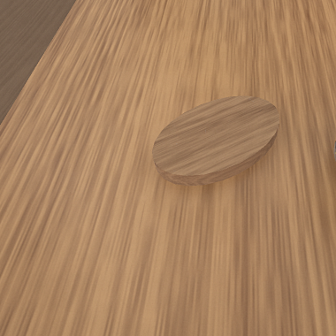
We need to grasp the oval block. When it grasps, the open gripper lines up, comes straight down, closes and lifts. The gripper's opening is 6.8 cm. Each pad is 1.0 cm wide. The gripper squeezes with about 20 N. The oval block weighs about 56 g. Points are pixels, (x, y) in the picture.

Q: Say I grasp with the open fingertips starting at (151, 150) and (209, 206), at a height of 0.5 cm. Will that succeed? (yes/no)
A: no
